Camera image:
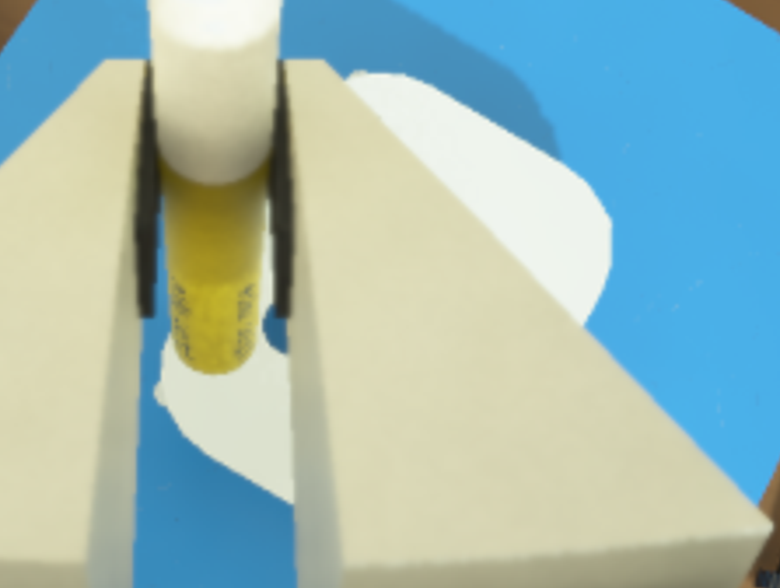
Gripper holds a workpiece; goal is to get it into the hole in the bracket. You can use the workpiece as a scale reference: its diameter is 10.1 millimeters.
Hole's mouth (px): (293, 324)
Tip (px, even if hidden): (214, 340)
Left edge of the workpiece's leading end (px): (182, 340)
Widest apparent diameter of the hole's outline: 63 px
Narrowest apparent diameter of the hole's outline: 62 px
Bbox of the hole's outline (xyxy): [262, 294, 325, 355]
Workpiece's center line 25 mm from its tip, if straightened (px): (222, 331)
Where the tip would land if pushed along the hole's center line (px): (202, 353)
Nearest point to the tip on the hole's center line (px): (338, 301)
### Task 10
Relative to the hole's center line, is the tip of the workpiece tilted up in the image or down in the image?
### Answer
Down
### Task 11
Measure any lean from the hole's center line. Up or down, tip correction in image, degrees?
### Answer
Up 21°
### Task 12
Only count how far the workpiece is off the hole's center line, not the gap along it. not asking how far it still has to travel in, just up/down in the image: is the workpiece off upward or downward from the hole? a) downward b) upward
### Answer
a
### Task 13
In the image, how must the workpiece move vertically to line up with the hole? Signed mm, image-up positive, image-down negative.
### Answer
+4.7 mm
